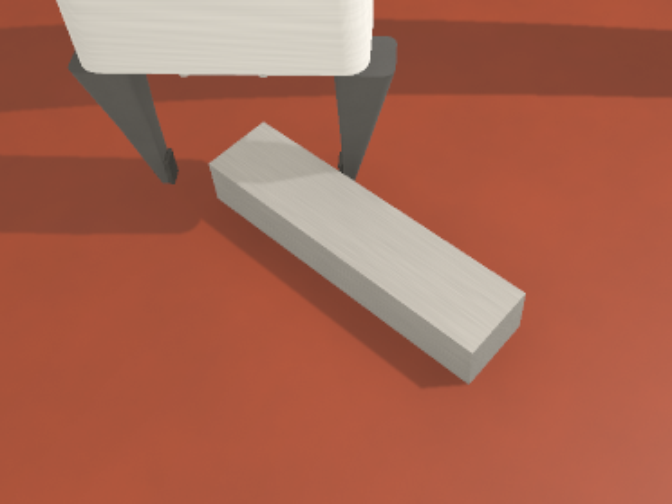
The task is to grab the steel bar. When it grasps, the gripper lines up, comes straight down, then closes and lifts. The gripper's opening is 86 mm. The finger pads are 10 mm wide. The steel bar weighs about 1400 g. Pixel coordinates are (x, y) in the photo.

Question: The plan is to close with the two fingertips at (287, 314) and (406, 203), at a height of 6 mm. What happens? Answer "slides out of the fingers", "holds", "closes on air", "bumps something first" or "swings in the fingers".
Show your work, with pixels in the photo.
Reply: Way in: clear.
The fingers overlap it by 21 mm from their tips.
Width at the pads: 38 mm
Once gripped, the pads press on it head-on.
Weight: about 1400 g
Center of mass: (356, 241), 1 mm horizontally from the middle of where it's gripped
The pads can hold that.
Answer: holds
